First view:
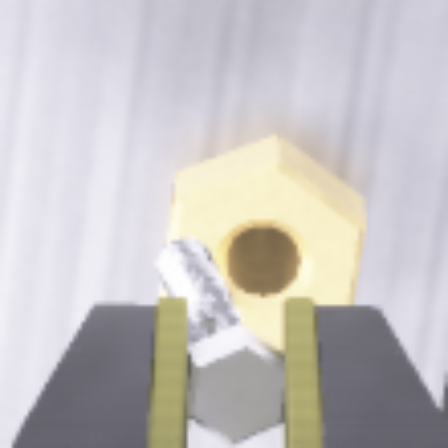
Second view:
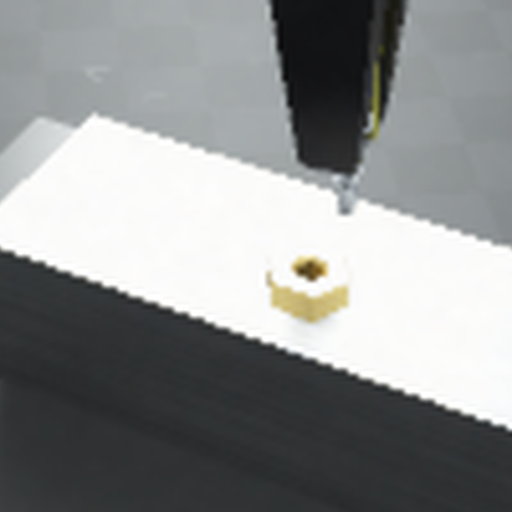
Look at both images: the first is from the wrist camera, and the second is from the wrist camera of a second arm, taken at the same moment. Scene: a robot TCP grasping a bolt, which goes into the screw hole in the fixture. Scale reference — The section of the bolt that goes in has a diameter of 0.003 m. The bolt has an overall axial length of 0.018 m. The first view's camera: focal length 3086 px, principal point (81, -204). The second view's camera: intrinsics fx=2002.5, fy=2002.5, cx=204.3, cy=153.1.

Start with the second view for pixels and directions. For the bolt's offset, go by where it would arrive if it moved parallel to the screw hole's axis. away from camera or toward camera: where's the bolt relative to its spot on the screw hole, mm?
away from camera, 3.2 mm
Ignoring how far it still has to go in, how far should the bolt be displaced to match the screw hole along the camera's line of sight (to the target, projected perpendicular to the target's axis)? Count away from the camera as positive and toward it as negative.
-3.2 mm
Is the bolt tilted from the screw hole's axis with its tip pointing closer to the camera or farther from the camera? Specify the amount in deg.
Farther, 9 degrees
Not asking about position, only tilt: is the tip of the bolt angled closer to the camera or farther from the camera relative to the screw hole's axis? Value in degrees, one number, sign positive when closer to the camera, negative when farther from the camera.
-9
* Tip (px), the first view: (184, 263)
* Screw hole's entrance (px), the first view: (263, 265)
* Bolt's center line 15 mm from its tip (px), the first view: (230, 373)
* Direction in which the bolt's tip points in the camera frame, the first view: [-0.11, -0.20, 0.97]
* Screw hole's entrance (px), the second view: (309, 267)
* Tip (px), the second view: (345, 209)
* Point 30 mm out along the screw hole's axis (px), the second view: (322, 75)
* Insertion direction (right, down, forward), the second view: [-0.02, 0.81, 0.58]
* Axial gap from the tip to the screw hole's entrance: 7.5 mm
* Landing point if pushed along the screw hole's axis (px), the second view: (342, 254)
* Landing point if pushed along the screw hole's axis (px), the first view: (186, 210)
